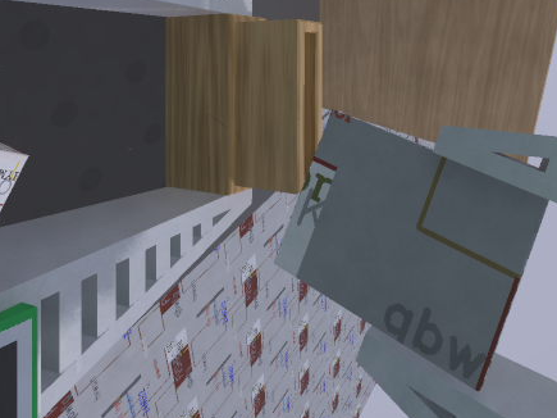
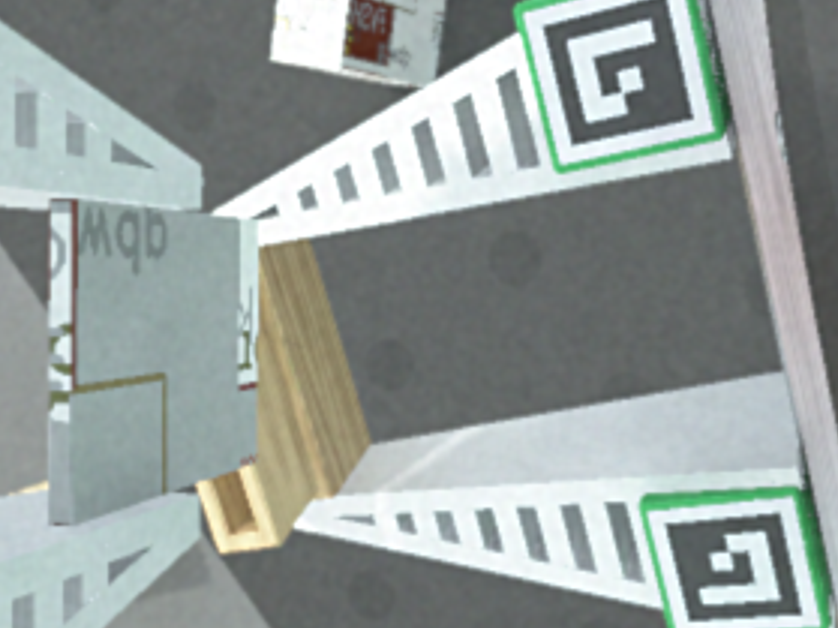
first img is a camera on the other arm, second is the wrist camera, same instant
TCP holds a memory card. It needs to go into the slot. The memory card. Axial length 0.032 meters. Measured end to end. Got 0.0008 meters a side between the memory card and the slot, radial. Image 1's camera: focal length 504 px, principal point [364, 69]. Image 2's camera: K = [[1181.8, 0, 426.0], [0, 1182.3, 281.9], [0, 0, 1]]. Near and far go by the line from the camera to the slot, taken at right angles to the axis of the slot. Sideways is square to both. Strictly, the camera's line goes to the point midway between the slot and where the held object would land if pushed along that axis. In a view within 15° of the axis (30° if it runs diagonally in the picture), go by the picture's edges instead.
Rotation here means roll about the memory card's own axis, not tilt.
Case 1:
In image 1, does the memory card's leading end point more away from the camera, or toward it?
away
